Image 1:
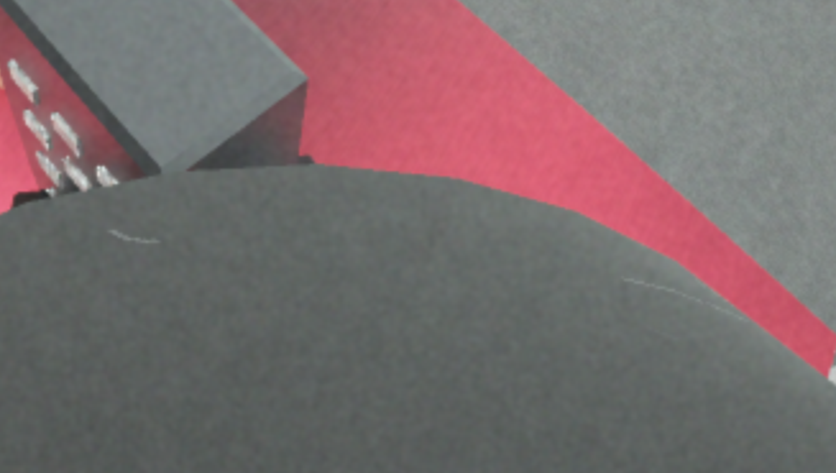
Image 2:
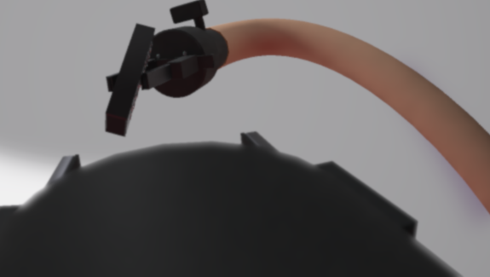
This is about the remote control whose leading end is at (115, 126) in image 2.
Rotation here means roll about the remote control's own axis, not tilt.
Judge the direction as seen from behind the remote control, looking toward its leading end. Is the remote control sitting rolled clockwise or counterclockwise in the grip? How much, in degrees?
Counterclockwise, 31 deg
